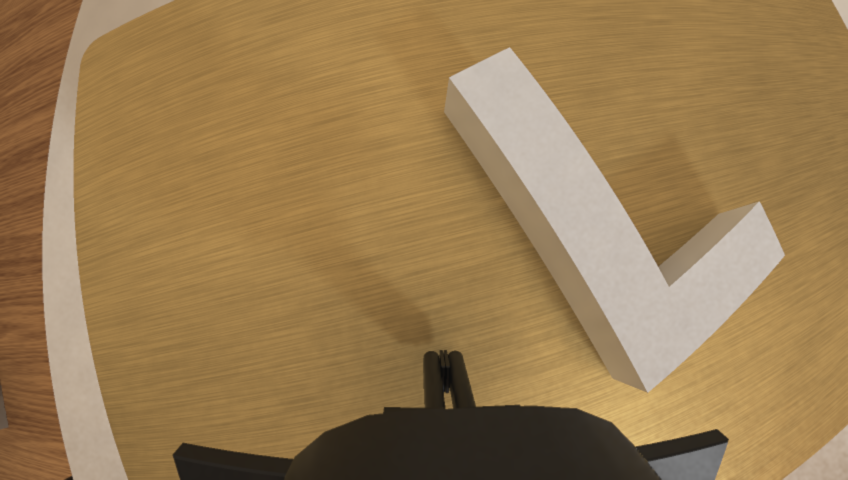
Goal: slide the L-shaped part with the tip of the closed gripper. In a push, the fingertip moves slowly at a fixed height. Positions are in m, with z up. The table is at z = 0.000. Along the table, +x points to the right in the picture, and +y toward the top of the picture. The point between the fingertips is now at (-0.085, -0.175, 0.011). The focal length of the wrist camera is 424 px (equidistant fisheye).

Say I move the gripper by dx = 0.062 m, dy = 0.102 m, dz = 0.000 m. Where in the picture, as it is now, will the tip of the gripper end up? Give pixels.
(585, 108)

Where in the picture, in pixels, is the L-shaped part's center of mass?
(623, 239)

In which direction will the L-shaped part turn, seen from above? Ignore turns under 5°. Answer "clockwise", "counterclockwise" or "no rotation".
clockwise

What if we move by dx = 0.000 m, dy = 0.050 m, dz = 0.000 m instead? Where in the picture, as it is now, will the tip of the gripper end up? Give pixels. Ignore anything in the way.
(442, 227)

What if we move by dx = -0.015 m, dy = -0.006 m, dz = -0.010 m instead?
(402, 372)

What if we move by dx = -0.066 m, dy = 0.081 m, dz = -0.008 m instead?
(283, 157)
